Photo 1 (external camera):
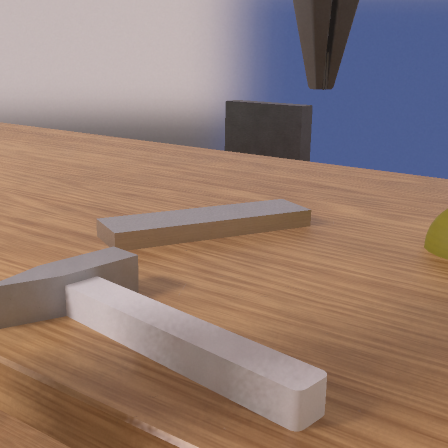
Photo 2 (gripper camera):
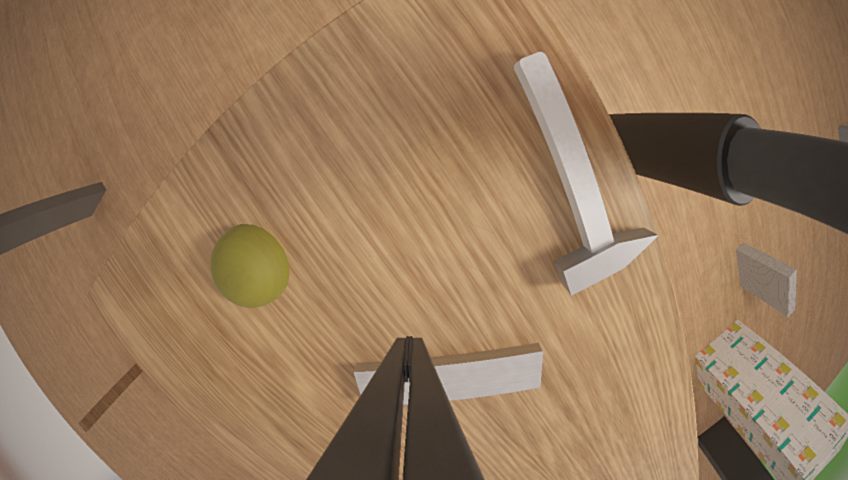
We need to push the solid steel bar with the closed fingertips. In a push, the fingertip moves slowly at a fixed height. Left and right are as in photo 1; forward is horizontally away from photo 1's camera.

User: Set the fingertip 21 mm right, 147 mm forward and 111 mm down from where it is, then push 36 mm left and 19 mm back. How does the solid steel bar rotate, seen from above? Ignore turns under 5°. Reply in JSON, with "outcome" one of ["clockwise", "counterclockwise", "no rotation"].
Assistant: {"outcome": "no rotation"}
